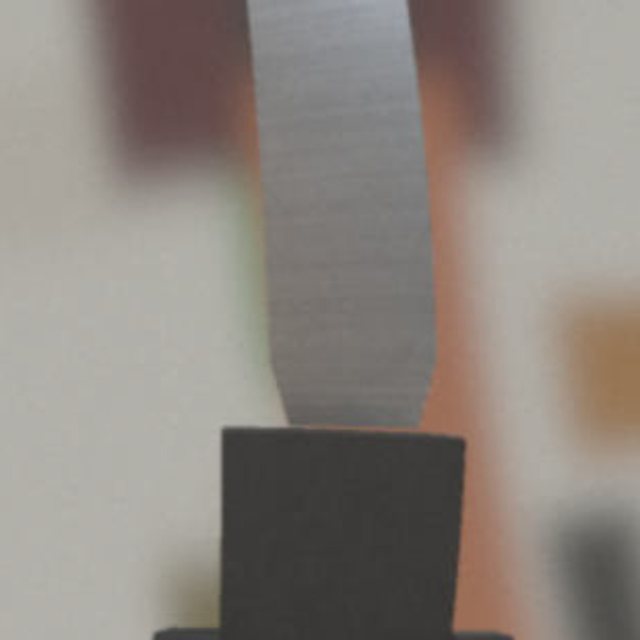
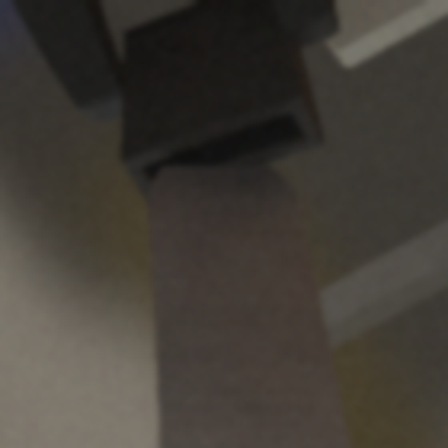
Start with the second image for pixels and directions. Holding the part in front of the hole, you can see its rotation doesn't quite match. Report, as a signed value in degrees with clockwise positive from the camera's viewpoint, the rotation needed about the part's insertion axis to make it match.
-24.3 degrees
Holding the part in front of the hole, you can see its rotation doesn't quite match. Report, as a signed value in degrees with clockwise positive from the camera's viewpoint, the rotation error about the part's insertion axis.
+24.3 degrees
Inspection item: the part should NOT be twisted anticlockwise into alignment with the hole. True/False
False
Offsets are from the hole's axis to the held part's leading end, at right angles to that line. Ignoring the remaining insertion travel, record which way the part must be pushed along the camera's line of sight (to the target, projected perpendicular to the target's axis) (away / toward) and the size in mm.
Toward, 3 mm
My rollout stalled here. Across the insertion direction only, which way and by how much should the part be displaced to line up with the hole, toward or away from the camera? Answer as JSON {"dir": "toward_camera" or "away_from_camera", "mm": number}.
{"dir": "toward_camera", "mm": 3}
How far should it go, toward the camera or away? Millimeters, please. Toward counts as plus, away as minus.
+3 mm
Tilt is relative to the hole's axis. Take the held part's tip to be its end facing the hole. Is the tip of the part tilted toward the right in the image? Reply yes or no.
no
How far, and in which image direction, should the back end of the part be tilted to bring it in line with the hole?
1.5° to the left
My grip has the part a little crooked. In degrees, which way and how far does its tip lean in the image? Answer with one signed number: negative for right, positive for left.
1.5°
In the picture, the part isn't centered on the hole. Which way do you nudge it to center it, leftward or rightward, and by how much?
Rightward, 1 mm
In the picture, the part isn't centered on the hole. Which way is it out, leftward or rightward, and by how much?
Leftward, 1 mm
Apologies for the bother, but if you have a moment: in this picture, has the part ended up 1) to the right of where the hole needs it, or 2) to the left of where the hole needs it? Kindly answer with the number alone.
2
